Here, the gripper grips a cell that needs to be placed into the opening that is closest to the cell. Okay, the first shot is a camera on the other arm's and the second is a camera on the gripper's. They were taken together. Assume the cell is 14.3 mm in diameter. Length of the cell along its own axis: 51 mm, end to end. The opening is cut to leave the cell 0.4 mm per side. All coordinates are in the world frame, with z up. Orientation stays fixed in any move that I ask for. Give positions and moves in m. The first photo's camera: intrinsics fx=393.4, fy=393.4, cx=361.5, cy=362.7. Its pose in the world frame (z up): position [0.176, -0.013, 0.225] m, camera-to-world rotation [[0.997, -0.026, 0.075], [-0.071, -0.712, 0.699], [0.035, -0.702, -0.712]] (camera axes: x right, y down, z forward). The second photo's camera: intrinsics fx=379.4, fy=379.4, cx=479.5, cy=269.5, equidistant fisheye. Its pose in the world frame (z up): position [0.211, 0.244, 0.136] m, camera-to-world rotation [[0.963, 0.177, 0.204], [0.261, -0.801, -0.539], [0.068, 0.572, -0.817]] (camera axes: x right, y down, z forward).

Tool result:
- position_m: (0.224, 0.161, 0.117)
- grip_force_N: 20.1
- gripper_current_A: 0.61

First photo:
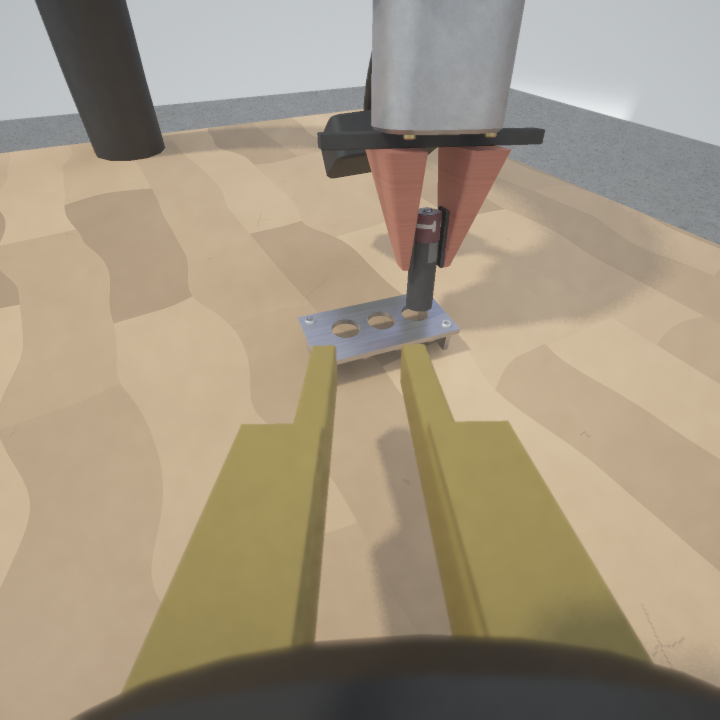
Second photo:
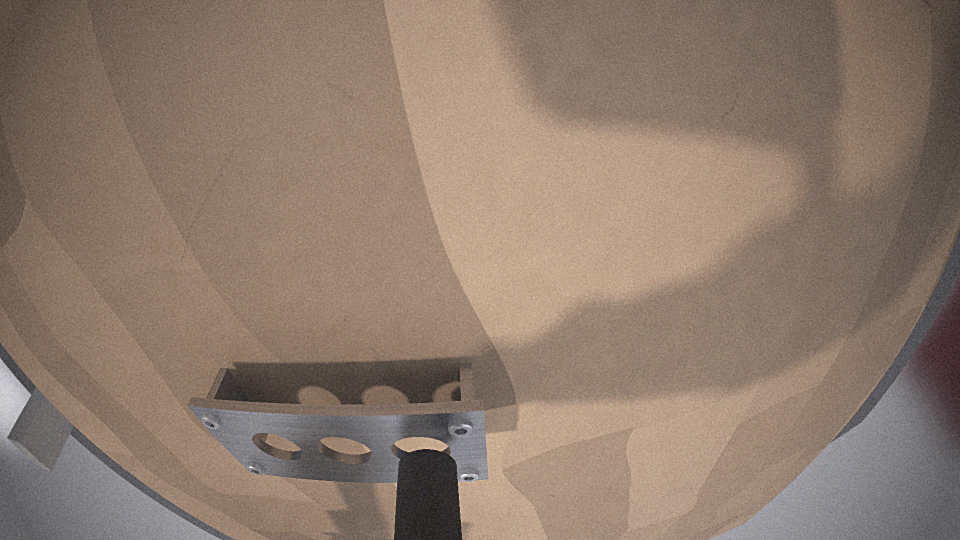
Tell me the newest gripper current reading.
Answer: 0.61 A

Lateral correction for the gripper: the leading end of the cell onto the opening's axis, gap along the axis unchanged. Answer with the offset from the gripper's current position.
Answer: (-0.002, 0.000, 0.000)

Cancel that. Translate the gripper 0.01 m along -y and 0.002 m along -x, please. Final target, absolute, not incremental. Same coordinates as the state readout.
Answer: (0.222, 0.151, 0.117)
